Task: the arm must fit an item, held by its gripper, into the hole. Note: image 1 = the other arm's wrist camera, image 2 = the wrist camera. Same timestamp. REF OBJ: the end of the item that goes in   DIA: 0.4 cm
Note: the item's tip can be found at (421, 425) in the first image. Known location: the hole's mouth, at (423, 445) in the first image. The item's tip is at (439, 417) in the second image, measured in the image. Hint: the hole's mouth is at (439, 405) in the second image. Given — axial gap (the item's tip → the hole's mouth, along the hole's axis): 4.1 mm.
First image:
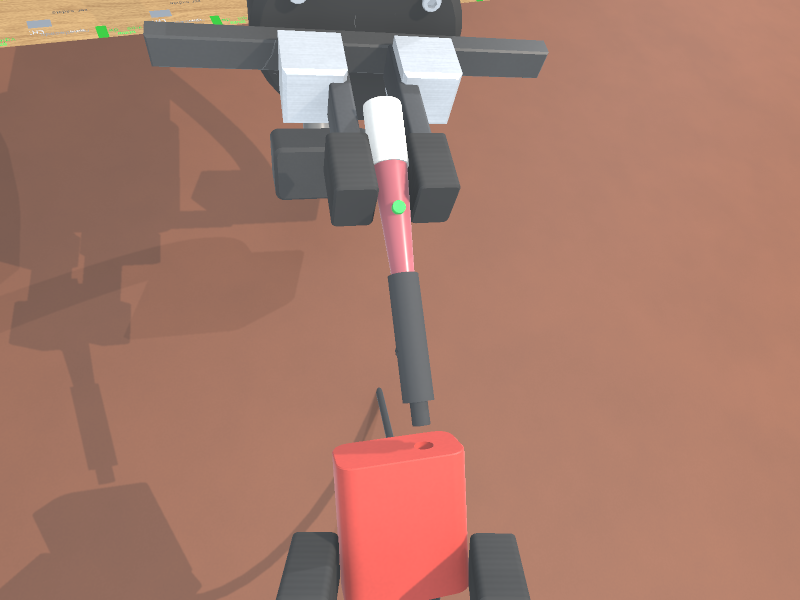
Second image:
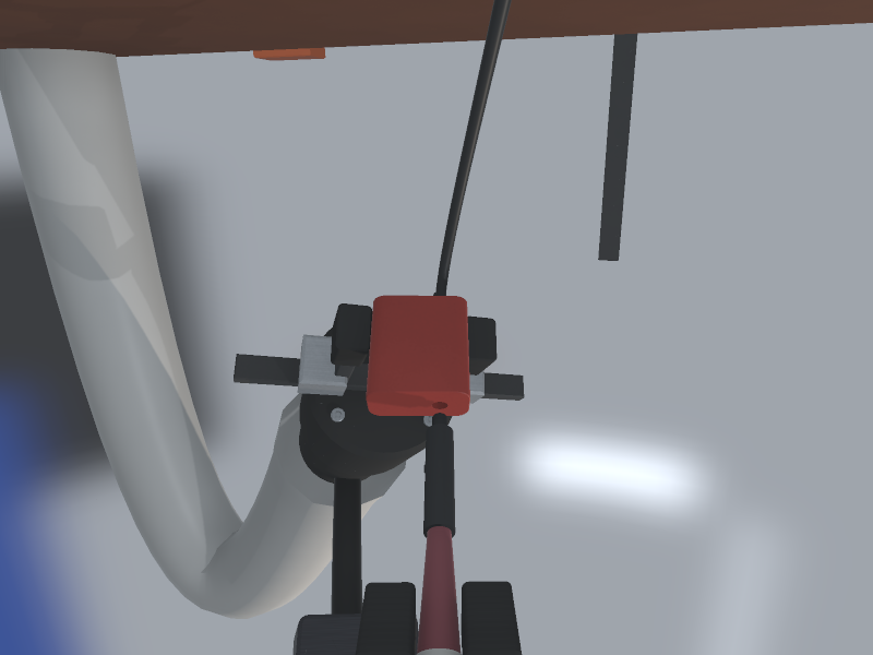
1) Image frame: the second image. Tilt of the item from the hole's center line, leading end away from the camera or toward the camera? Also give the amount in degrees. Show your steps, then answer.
If it were straight, the item would be seen about 64° from end-on
It's seen about 48° from end-on
Its tail end leans 64 - 48 = 16° toward the camera, so its leading end points away from the camera
Answer: Away, 16 degrees
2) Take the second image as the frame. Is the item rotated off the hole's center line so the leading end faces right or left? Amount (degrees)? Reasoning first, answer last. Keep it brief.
Leading end at (439, 417)
50 mm back along its center line: (439, 609)
If it were straight, that would be at (440, 631)
The difference has a component of 1.0 px left
At about 4.89 px/mm, that's 1.0 / 4.89 = 0.2 mm
Its tail end leans asin(0.2 / 50) = 0° that way
Answer: 0 degrees
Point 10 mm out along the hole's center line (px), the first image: (421, 400)
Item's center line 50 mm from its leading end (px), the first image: (394, 204)
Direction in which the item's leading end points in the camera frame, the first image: [0.12, 0.98, -0.15]
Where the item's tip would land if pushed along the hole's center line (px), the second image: (439, 403)
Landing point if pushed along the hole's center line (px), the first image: (422, 443)
